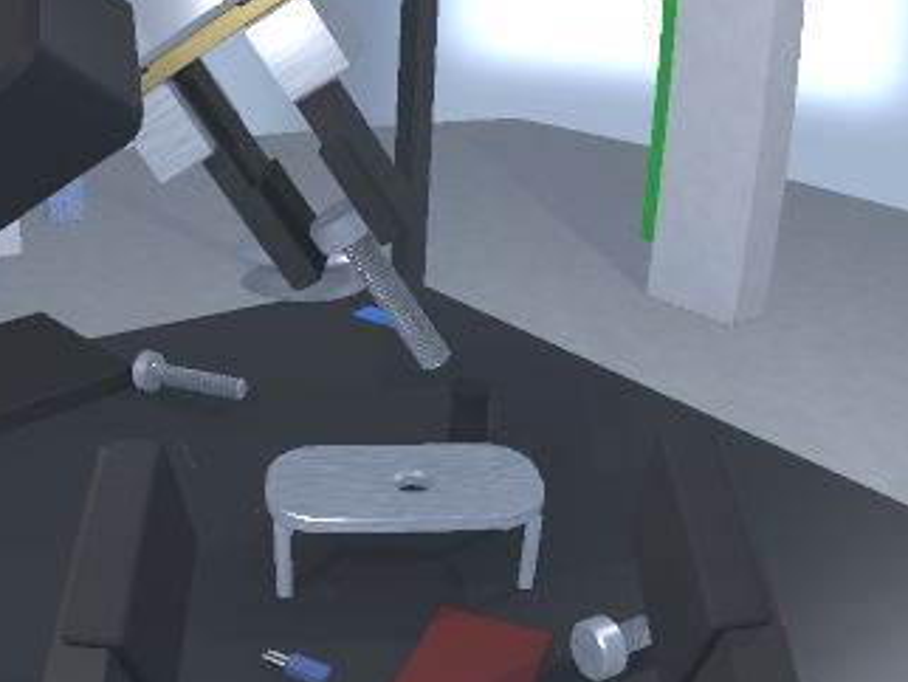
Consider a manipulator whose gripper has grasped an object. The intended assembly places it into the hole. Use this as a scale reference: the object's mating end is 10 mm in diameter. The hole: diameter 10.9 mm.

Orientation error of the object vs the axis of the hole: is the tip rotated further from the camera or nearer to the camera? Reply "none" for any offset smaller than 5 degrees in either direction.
Further
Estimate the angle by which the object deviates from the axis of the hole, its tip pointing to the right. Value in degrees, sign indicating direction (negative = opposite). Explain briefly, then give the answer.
Tip at (436, 359)
50 mm back along its center line: (345, 227)
If it were straight, that would be at (445, 197)
The difference has a component of 97.3 px to the left
At about 3.55 px/mm, that's 97.3 / 3.55 = 27.4 mm
Its top leans asin(27.4 / 50) = 33° that way, so its tip points to the right
Answer: 33
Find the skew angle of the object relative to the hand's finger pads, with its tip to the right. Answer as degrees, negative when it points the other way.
0
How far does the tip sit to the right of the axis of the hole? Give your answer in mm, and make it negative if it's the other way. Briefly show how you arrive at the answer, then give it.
Tip at (436, 359), hole at (413, 480)
Gap along the axis ≈ 45.5 mm
Pushed straight in, it lands at (428, 487)
Its miss has a component of 15.5 px to the right
Scale that way ≈ 3.07 px/mm
Offset = 15.5 / 3.07 = 5.0 mm
Answer: 5.0
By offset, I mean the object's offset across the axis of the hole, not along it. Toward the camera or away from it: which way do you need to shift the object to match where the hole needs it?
Away
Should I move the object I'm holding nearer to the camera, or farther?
I should move it farther.
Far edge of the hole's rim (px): (414, 472)
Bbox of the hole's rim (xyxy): [396, 472, 430, 489]
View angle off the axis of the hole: 58 degrees
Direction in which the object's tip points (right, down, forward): [0.51, 0.77, 0.38]
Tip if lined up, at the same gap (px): (419, 354)
